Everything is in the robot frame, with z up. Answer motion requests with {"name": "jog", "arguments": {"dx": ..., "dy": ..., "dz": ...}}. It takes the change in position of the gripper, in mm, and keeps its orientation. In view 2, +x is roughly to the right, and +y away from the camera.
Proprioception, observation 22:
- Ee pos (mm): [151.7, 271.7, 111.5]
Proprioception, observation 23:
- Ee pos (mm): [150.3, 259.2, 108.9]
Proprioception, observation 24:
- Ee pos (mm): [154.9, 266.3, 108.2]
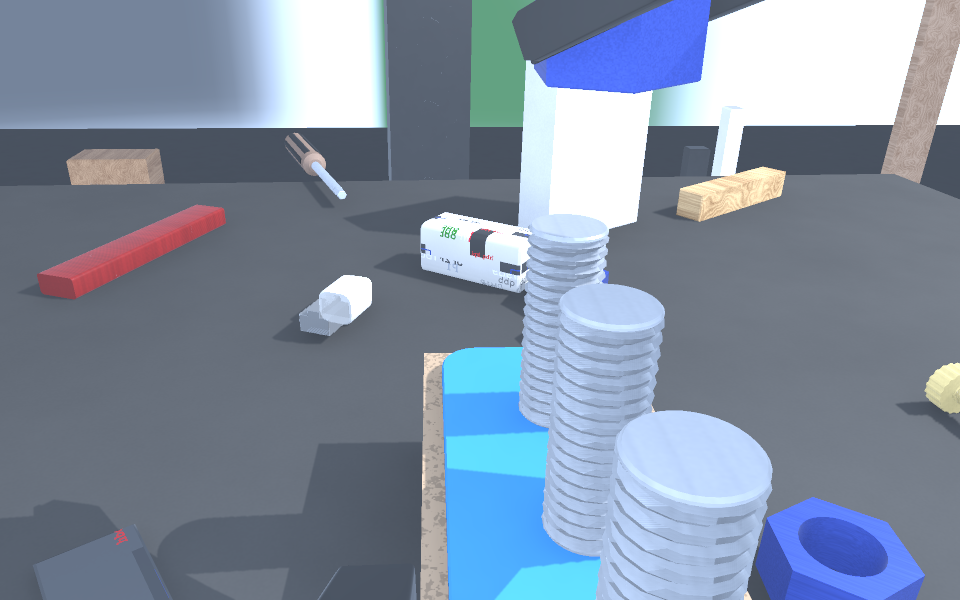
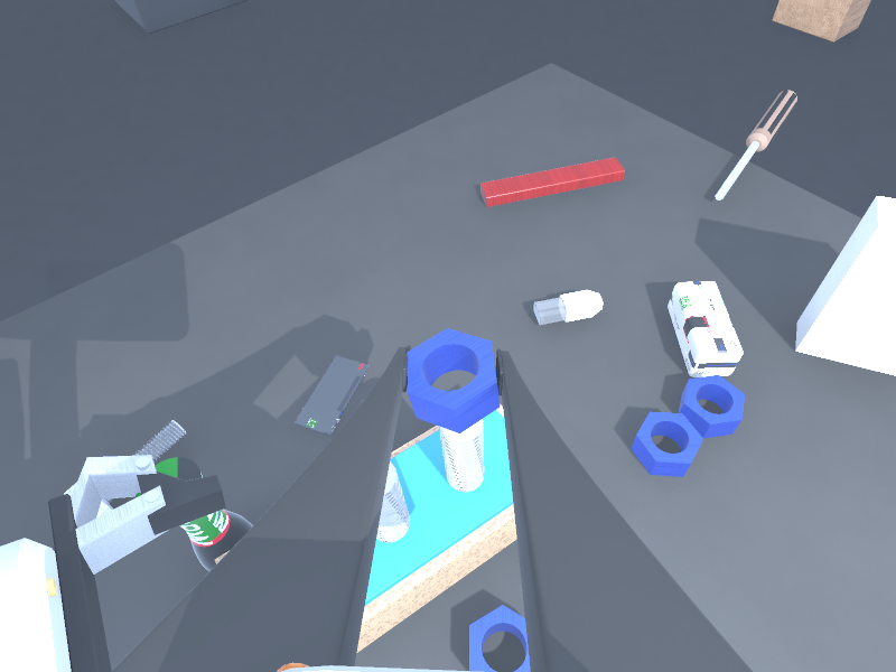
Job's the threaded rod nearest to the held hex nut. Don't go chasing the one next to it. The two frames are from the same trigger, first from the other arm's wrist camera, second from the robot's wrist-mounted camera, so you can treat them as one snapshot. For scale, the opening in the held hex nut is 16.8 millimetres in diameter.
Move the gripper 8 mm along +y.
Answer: {"name": "jog", "arguments": {"dx": 0.0, "dy": 8.0, "dz": 0.0}}
